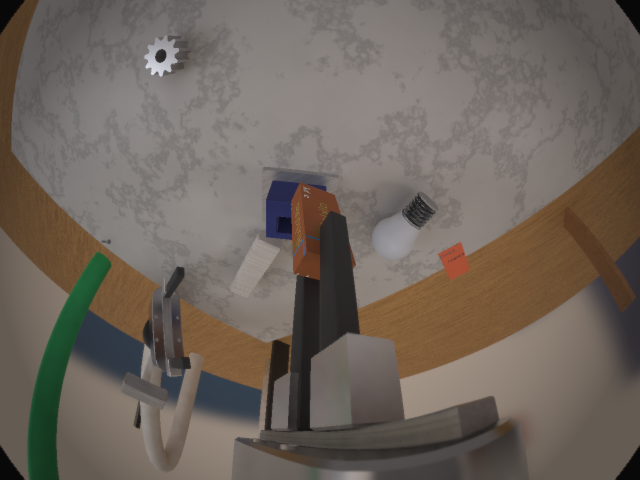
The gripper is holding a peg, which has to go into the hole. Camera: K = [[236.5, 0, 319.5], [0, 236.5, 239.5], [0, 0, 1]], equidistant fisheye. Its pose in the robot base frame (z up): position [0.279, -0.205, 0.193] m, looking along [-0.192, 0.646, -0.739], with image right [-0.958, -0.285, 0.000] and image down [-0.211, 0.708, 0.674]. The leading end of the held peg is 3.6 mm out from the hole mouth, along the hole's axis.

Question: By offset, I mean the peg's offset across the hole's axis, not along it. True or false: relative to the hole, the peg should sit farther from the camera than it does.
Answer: True
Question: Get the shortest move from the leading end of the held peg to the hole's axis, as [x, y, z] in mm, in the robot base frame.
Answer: [7.4, 34.4, 0.0]
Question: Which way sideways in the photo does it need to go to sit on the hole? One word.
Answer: left
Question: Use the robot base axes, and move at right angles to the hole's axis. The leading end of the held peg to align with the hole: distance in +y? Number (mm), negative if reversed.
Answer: 34.4
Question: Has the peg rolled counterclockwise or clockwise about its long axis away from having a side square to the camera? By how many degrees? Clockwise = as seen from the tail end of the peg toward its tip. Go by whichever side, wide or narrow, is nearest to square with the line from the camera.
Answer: clockwise, 33 degrees
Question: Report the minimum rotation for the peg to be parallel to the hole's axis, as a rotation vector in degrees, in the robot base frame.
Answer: [-3, 6, 0]
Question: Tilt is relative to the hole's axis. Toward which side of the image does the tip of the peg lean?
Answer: Left
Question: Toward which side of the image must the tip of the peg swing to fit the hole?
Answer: Right
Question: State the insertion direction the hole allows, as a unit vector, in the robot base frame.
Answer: [0.00, 0.00, -1.00]
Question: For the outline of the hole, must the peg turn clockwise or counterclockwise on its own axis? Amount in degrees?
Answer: counterclockwise, 18 degrees
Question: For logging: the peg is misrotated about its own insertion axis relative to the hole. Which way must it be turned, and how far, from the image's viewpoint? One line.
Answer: counterclockwise 18 degrees
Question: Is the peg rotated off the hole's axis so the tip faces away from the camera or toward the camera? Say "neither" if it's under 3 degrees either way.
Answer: neither
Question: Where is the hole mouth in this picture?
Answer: (293, 226)
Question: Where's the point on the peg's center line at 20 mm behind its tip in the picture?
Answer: (315, 212)
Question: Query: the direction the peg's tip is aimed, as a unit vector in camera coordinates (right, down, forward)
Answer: [-0.11, -0.66, 0.75]
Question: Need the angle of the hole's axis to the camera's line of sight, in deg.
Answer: 40 degrees
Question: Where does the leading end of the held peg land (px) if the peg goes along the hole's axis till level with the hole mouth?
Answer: (313, 195)
